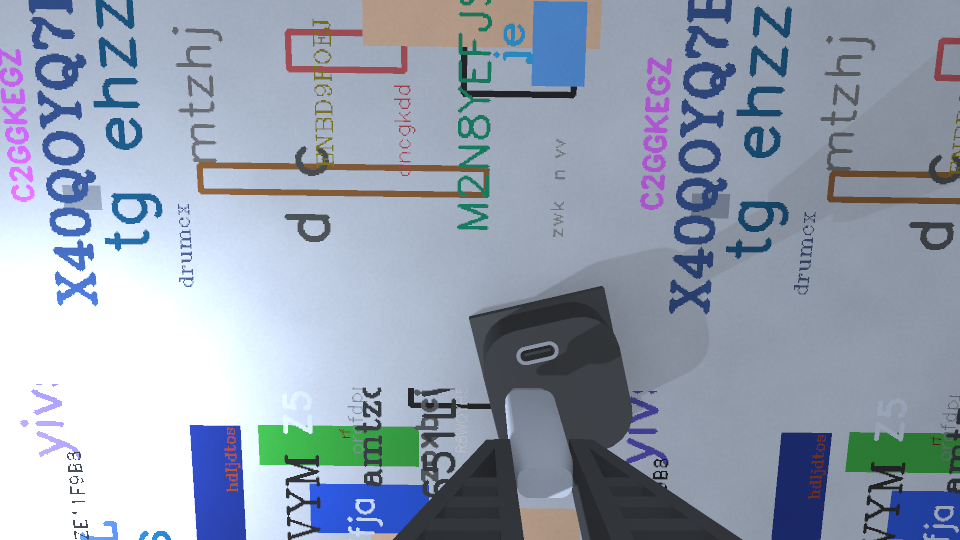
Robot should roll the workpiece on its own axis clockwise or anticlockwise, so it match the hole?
anticlockwise
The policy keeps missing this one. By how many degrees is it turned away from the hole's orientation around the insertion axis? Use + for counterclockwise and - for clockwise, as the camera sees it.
-13°
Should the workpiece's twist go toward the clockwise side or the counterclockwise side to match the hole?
counterclockwise
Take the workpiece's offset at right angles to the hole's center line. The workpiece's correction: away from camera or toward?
Toward the camera.
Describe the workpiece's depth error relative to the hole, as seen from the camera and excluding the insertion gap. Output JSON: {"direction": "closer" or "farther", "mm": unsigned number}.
{"direction": "farther", "mm": 7.4}
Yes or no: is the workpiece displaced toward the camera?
No
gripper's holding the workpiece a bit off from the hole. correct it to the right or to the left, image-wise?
to the right
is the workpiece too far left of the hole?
yes
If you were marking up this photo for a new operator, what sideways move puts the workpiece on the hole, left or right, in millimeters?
Right, 4.5 mm
